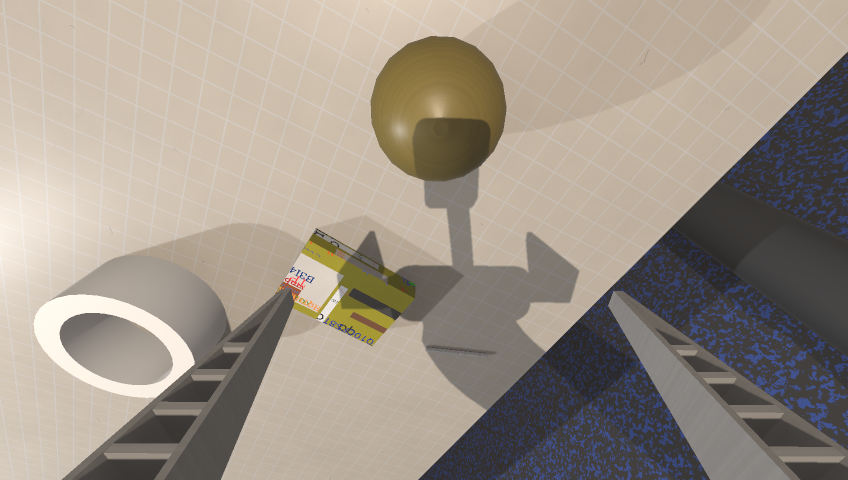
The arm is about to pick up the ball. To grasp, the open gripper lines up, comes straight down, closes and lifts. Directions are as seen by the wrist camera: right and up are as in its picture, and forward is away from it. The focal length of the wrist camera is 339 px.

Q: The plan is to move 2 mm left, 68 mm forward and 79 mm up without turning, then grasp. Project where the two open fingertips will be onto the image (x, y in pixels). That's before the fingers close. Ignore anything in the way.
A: (337, 126) and (536, 127)

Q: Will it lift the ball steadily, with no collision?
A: Yes.

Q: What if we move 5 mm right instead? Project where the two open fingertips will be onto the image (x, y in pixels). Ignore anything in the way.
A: (308, 296) and (626, 298)

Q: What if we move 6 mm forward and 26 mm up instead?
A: (298, 218) and (601, 221)

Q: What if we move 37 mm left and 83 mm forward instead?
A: (284, 272) and (467, 273)

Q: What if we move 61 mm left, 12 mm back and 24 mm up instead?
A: (73, 221) and (428, 224)

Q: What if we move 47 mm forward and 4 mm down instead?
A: (331, 288) and (555, 290)

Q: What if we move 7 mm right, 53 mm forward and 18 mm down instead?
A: (348, 314) and (564, 315)

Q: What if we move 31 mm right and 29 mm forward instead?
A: (393, 284) and (645, 286)

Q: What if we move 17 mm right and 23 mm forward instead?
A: (357, 286) and (621, 288)
